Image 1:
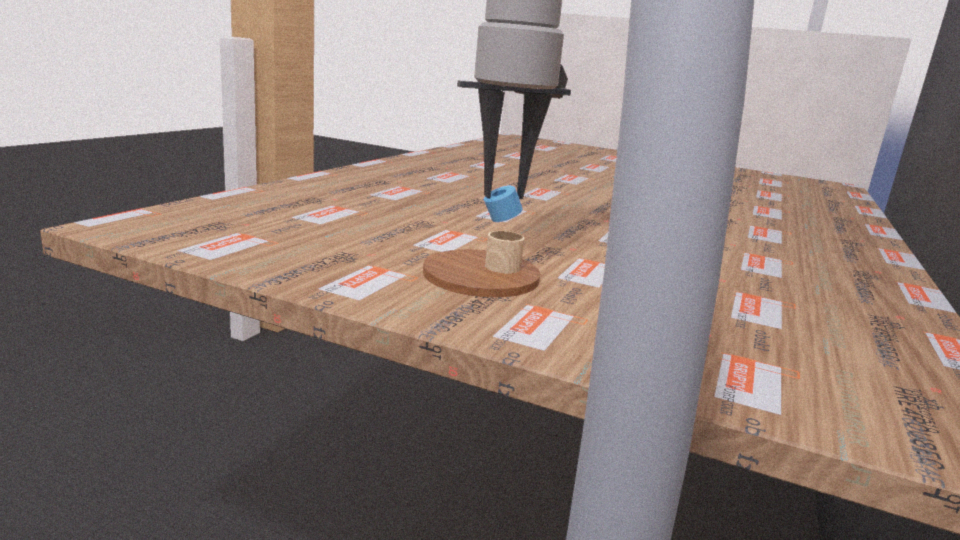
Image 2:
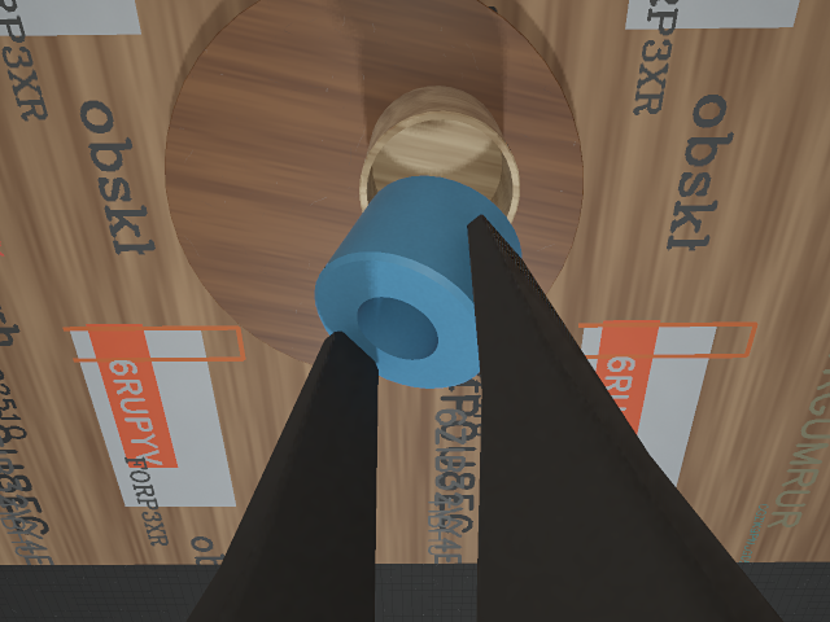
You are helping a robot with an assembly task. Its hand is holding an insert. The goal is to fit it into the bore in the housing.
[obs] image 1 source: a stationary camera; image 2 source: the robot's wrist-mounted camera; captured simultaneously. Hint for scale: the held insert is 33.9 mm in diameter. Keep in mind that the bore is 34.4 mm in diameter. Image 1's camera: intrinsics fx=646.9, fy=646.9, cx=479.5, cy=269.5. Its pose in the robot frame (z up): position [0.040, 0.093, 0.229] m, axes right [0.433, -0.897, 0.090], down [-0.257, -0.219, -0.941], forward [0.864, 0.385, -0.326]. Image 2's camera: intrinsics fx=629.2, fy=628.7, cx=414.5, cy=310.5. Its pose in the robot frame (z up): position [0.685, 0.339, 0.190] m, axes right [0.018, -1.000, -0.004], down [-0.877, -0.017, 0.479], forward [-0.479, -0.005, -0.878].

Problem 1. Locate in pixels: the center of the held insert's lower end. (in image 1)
(507, 214)
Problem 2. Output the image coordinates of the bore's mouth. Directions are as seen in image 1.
(506, 235)
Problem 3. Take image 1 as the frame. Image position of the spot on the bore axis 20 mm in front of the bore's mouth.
(508, 217)
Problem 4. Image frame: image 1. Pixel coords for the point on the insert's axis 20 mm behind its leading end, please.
(500, 196)
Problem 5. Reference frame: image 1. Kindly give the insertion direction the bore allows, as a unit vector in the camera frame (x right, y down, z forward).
[-0.09, 0.94, 0.33]
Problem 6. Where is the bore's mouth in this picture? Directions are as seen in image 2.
(439, 194)
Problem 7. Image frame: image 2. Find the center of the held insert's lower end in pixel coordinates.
(440, 247)
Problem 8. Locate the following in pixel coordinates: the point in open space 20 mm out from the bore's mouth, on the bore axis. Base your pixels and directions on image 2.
(442, 224)
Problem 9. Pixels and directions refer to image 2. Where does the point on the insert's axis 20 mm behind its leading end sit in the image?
(405, 314)
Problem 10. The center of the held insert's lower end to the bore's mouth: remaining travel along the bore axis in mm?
23.7 mm
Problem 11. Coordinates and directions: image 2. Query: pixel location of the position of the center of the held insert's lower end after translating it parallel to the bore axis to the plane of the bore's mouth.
(437, 208)
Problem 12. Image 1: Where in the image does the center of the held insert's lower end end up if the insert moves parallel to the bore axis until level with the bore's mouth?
(504, 236)
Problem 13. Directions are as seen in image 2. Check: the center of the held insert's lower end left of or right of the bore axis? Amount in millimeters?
Left, 0.9 mm
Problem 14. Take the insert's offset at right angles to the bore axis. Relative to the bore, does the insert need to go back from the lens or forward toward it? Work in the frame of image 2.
Forward toward the lens, 3.5 mm.
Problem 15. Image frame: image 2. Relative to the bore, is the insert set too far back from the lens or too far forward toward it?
Too far back from the lens, 3.5 mm.
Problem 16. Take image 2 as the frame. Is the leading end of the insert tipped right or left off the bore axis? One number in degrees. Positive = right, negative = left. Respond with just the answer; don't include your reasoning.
22
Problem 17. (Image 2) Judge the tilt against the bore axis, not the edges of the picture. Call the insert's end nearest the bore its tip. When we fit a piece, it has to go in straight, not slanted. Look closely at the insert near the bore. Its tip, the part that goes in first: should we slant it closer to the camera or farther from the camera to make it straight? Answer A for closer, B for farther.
B
